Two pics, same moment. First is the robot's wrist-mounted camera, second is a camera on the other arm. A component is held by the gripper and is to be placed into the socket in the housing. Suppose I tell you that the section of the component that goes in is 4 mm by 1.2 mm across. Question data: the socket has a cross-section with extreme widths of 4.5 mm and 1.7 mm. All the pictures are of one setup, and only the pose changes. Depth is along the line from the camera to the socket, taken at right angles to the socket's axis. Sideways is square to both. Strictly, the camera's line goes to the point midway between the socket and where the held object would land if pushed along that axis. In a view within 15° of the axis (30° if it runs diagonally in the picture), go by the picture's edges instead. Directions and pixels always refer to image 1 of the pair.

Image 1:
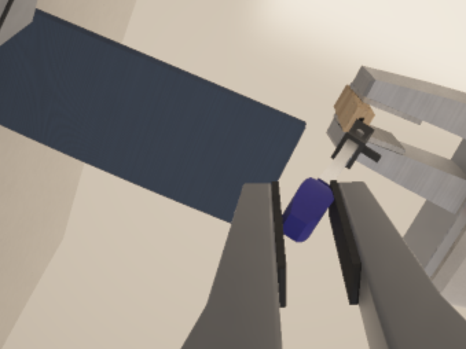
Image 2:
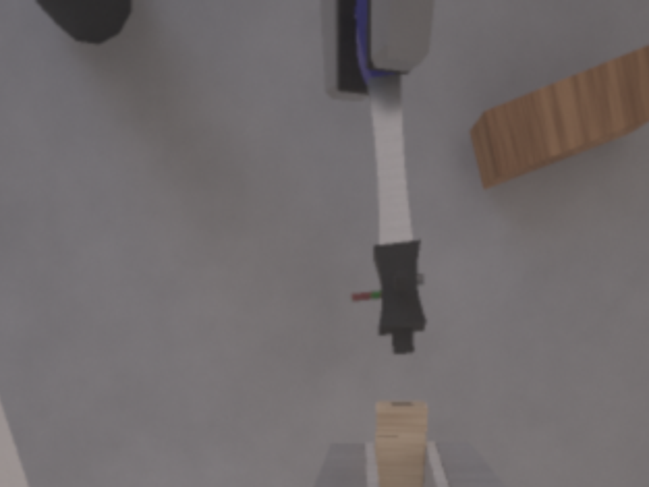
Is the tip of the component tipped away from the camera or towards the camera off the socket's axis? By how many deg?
away, 13°
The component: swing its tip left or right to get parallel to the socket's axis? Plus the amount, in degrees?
left, 16°
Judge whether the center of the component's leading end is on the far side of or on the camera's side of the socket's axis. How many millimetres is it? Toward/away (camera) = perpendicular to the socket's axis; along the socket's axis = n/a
camera's side, 0.8 mm
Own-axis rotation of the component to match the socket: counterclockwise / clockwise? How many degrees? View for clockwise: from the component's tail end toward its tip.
clockwise, 1°
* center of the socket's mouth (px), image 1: (359, 122)
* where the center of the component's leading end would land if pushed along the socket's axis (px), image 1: (356, 121)

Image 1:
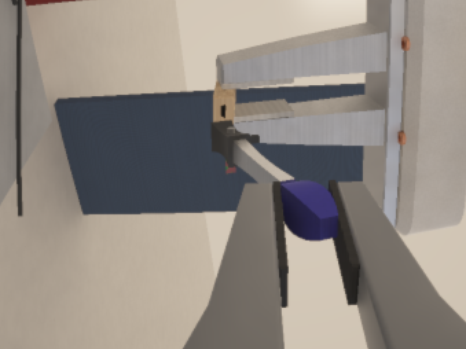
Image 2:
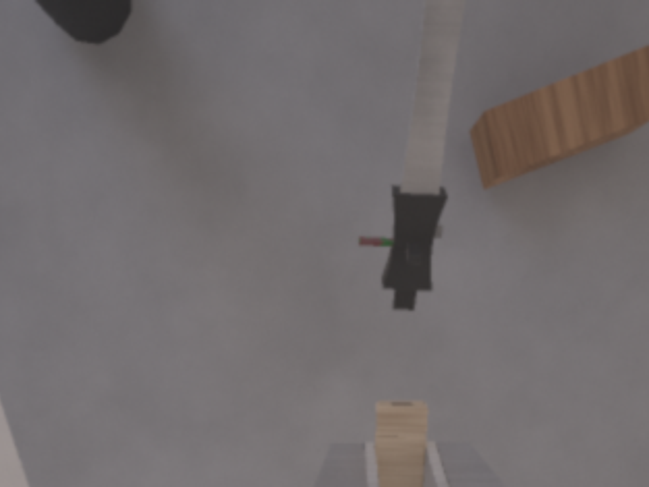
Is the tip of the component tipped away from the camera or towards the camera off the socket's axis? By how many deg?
away, 7°
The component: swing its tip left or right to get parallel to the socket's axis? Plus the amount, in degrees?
right, 20°
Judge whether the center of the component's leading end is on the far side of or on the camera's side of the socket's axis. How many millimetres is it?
far side, 0.6 mm
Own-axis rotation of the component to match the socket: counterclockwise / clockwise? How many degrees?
clockwise, 2°
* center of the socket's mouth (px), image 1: (223, 111)
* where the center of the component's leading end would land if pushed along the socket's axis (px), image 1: (219, 112)

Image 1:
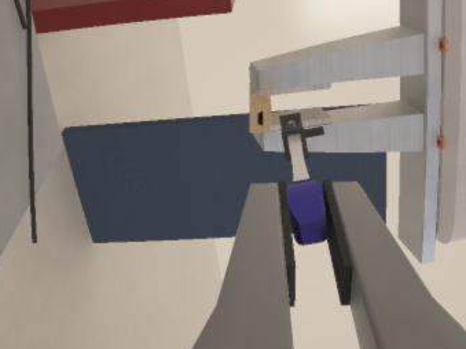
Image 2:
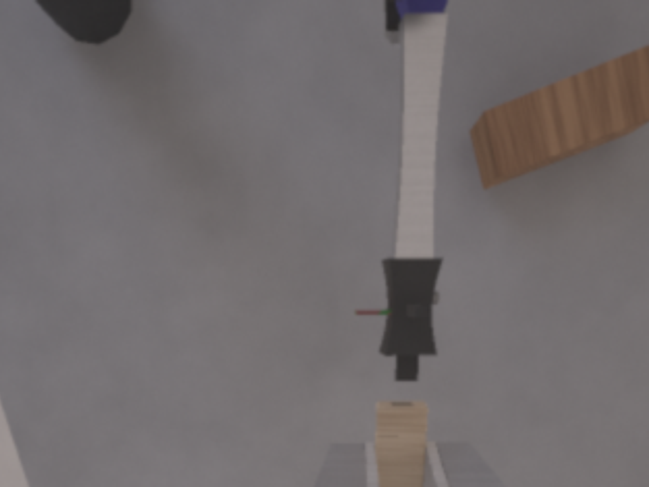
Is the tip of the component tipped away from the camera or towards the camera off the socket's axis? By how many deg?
0°
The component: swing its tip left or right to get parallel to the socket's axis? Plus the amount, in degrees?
0°
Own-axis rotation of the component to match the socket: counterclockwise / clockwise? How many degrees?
clockwise, 10°
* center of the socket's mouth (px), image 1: (260, 118)
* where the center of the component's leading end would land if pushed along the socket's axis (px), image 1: (290, 117)

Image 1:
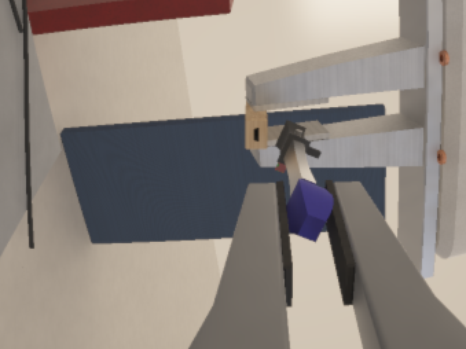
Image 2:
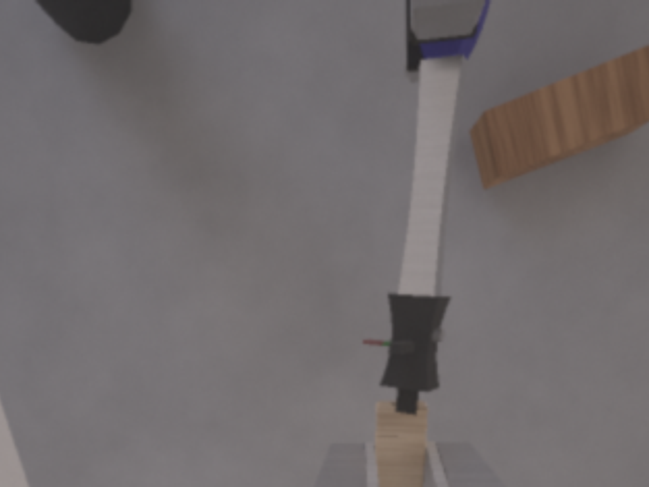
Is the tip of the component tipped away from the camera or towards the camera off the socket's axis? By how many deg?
away, 3°
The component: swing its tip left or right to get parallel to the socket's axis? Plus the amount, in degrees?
0°
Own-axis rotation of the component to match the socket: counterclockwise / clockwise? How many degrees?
counterclockwise, 24°
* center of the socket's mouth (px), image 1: (256, 134)
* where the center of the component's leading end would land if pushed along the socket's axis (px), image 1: (289, 132)
